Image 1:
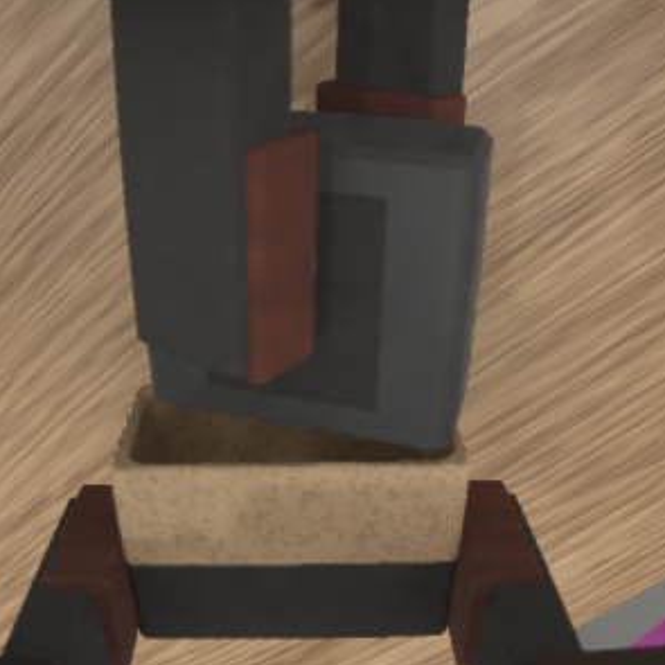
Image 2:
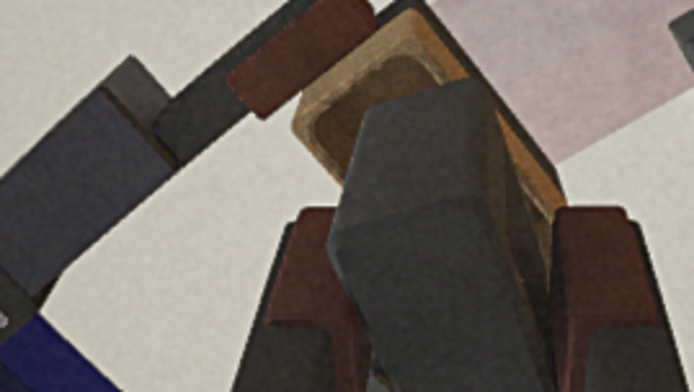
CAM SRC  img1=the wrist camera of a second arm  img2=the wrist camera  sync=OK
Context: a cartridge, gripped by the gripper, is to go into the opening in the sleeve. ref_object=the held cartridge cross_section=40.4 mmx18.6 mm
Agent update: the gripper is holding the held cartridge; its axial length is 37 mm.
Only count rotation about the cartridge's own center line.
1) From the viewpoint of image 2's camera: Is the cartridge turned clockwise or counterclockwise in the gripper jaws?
counterclockwise
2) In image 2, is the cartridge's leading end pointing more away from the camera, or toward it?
away
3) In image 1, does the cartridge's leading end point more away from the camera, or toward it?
away
